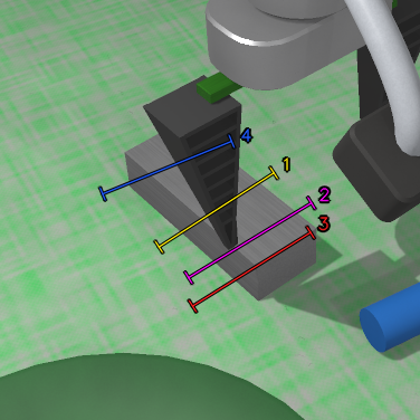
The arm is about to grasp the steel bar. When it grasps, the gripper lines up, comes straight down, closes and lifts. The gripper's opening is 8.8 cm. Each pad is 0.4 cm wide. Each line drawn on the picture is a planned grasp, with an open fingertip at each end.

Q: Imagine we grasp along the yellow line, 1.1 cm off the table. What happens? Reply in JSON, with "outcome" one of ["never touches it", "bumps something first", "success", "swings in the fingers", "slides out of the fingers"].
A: {"outcome": "success"}
